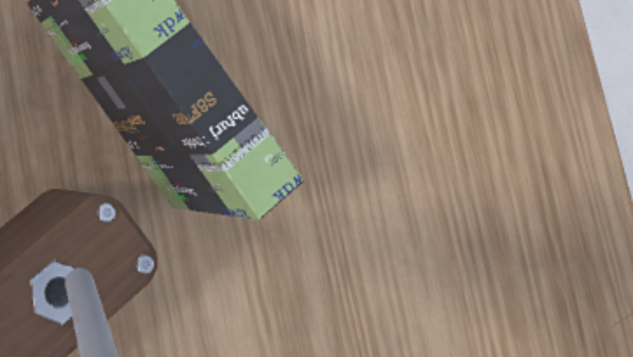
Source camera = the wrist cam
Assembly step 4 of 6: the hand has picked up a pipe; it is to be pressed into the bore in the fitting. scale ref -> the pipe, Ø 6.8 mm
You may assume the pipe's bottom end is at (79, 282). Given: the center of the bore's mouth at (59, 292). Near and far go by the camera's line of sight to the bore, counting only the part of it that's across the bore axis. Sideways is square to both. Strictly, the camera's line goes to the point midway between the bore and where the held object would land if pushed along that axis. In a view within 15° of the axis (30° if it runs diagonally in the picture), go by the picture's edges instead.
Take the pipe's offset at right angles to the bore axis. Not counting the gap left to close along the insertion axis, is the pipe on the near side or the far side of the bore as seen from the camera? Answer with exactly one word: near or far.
near
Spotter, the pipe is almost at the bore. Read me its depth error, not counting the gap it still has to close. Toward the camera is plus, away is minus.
+3.2 mm
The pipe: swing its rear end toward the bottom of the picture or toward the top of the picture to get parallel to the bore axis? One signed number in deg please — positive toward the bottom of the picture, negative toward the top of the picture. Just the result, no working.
-14
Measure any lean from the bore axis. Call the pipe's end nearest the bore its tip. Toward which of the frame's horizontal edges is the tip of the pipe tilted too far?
Toward the top edge
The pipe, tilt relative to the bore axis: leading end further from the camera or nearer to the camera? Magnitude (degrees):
Further, 5°
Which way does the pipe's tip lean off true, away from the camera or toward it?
Away
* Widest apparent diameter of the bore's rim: 30 px
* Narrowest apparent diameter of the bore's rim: 28 px
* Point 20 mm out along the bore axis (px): (80, 305)
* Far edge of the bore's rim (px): (71, 299)
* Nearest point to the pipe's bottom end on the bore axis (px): (82, 306)
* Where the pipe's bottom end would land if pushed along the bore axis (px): (56, 270)
